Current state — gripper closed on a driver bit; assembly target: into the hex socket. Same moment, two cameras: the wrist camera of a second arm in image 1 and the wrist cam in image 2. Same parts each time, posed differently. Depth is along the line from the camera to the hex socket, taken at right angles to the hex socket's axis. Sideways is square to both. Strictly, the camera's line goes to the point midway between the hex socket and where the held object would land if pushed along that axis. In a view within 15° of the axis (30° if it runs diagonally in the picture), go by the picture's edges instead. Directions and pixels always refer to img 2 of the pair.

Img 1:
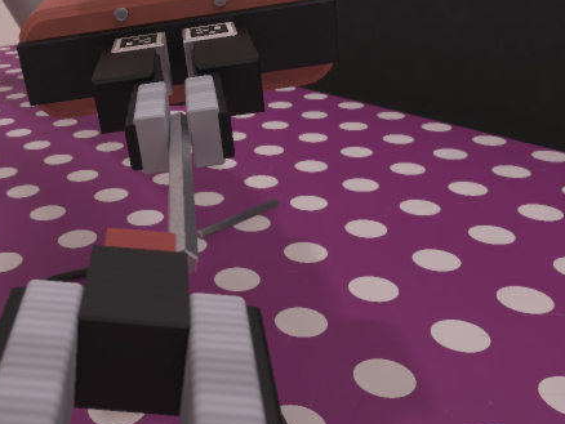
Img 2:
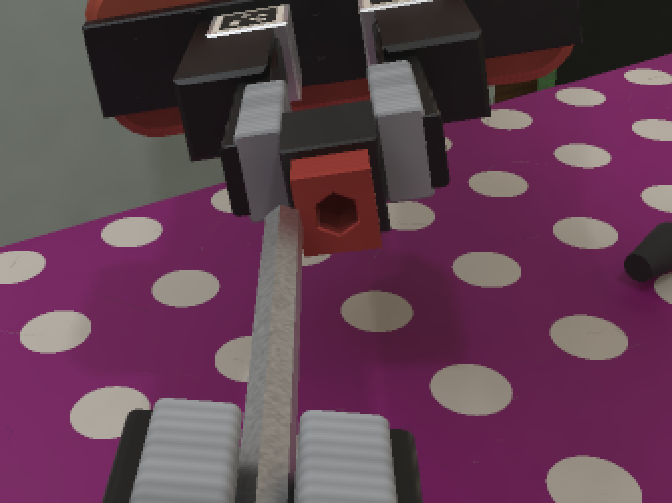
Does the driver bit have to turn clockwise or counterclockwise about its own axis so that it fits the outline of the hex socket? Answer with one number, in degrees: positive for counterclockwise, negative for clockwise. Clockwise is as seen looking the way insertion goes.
-2
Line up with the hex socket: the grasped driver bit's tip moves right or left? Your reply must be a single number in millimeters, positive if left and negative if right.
-7
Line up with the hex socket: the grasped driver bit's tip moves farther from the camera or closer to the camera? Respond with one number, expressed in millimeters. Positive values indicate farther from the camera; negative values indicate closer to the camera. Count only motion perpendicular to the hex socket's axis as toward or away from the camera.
-1
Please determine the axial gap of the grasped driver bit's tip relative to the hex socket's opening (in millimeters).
0 mm

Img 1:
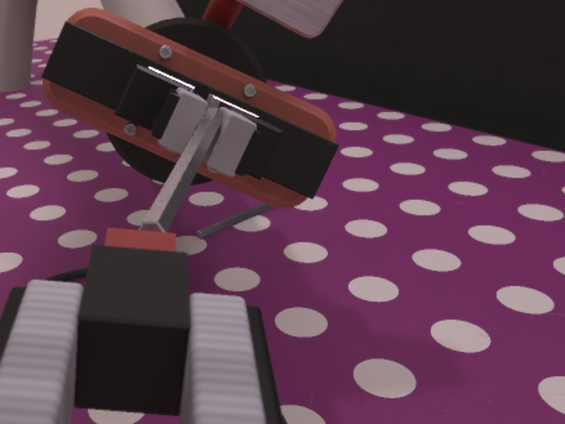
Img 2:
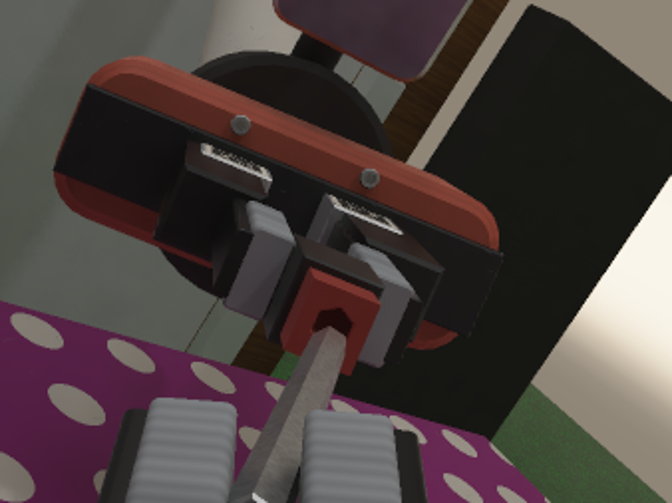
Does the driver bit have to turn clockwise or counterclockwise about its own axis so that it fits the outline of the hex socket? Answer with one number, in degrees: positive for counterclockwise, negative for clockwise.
-20
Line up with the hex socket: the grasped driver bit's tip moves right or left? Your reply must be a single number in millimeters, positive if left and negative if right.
-1
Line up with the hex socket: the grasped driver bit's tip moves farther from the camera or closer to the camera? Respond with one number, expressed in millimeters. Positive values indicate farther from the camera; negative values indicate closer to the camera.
1
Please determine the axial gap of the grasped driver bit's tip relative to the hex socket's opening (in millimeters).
9 mm

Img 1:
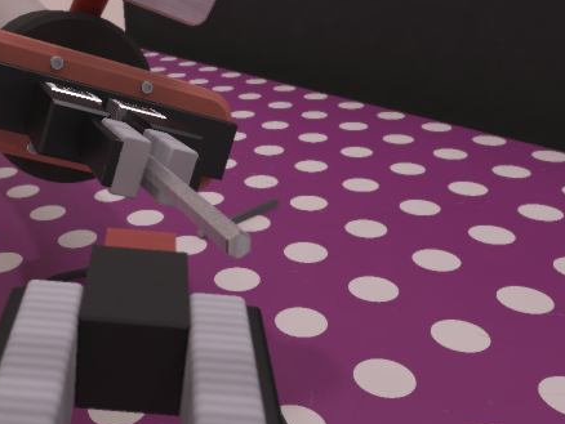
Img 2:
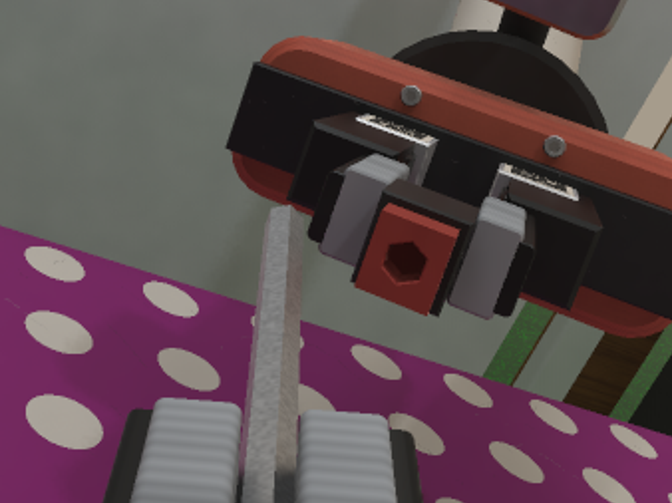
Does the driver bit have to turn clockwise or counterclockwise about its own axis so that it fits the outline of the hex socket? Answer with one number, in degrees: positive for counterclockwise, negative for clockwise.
2
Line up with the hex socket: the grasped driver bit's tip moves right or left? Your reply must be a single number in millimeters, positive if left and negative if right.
-15
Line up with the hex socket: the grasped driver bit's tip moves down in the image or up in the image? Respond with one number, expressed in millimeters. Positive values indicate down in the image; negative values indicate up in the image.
6
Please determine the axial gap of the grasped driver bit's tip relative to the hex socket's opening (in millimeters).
6 mm

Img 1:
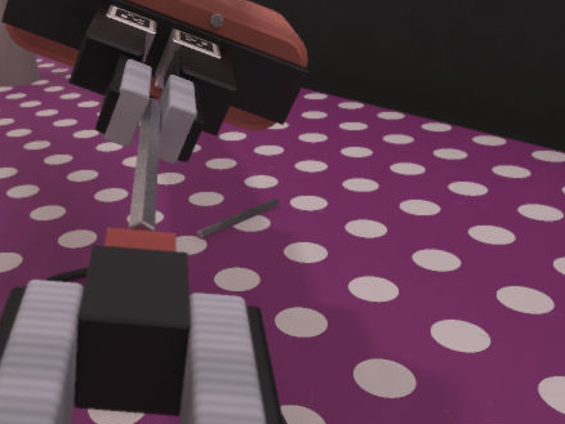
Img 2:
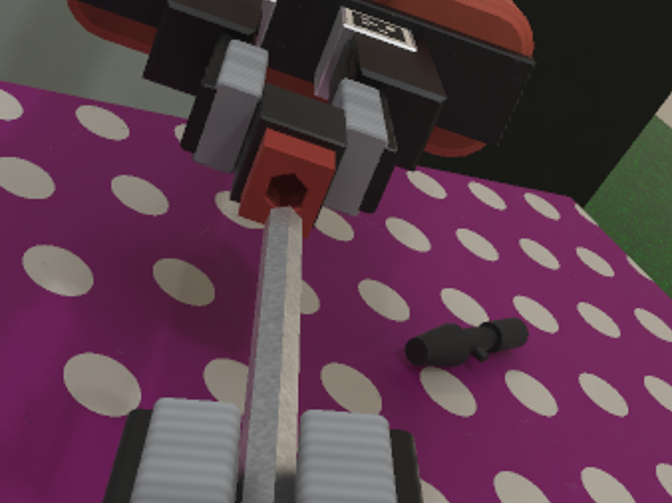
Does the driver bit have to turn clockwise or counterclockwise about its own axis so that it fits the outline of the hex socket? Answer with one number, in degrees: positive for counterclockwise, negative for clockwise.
0
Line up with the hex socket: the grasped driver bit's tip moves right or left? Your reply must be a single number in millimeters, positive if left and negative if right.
0
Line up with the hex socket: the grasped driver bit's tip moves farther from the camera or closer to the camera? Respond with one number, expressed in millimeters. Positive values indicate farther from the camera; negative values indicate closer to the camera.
0
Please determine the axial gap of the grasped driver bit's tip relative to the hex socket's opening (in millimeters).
9 mm
